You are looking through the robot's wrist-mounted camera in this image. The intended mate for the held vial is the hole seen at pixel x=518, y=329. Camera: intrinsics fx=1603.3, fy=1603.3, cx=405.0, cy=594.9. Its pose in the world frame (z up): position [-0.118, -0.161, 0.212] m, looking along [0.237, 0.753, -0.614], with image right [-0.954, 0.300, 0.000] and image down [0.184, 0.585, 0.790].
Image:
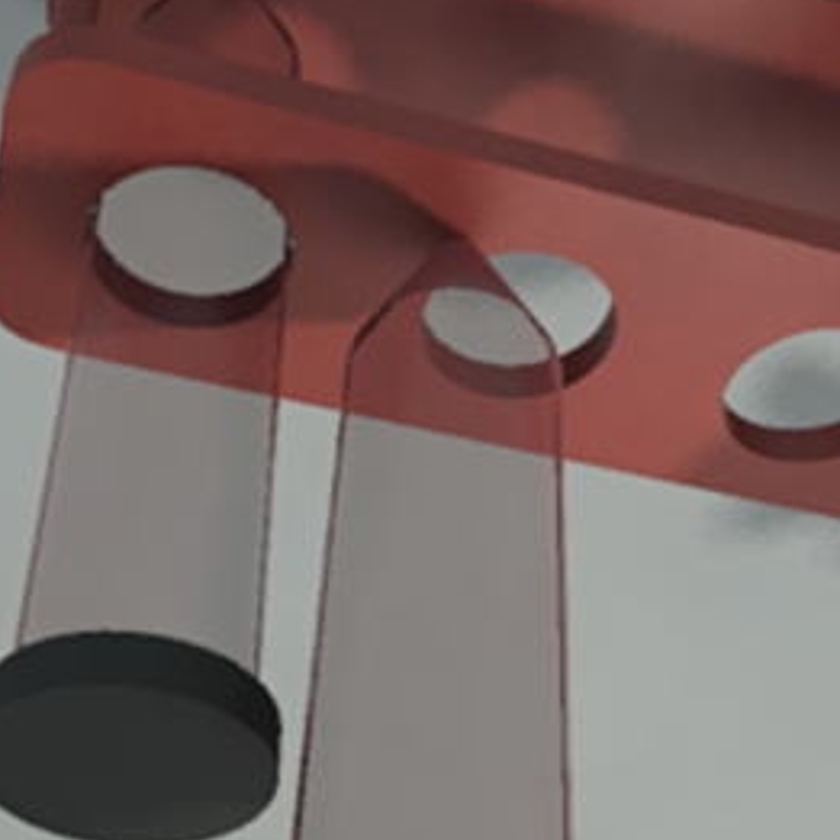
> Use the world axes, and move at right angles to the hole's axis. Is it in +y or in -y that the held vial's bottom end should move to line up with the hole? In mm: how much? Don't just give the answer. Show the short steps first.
Move right ≈ 6.9 mm, along [-0.97, 0.23, 0.00]
Move away from the camera ≈ 13.3 mm, along [0.23, 0.97, 0.00]
y: 6.9 × 0.23 + 13.3 × 0.97 = 14.5 mm
Final answer: +y, 14.5 mm
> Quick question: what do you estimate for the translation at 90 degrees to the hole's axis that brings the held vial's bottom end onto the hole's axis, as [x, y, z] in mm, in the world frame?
[-3.7, 14.5, 0.0]
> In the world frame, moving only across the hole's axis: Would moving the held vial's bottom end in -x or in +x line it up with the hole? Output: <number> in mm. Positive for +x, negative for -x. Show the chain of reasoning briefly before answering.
Move right ≈ 6.9 mm, along [-0.97, 0.23, 0.00]
Move away from the camera ≈ 13.3 mm, along [0.23, 0.97, 0.00]
x: 6.9 × -0.97 + 13.3 × 0.23 = -3.6 mm
Final answer: -3.6
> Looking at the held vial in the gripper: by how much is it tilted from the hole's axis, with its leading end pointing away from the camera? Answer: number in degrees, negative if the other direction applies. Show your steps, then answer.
If it were straight, the held vial would be seen about 40° from end-on
It's seen about 36° from end-on
Its rear end leans 40 - 36 = 4° towards the camera, so its leading end points away from the camera
Final answer: 4
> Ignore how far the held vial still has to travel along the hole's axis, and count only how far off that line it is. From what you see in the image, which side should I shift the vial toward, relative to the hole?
The right
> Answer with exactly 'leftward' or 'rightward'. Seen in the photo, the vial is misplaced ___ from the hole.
leftward
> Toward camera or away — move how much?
13.3 mm away from the camera.
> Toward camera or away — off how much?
13.3 mm toward the camera.
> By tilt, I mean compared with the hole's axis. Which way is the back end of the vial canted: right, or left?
It's canted left.
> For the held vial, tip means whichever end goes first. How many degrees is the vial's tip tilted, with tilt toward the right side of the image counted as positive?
2°
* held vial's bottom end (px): (458, 260)
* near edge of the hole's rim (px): (516, 252)
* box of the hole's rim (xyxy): [420, 252, 617, 398]
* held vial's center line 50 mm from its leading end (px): (444, 571)
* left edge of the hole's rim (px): (420, 334)
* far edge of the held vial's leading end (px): (459, 280)
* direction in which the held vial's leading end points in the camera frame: [0.05, -0.74, 0.67]
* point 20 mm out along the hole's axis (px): (526, 447)
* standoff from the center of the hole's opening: 2.1 mm
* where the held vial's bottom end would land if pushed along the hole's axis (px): (457, 248)
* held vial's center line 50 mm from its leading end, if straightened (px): (468, 597)
